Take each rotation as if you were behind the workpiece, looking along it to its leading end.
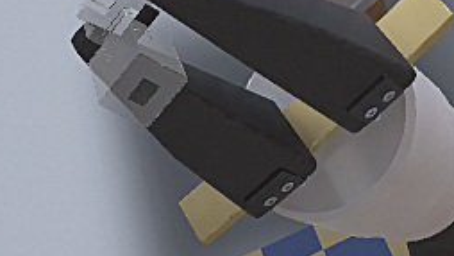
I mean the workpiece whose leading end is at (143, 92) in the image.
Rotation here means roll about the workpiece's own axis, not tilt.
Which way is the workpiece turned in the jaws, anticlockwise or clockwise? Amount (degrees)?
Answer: 8° clockwise
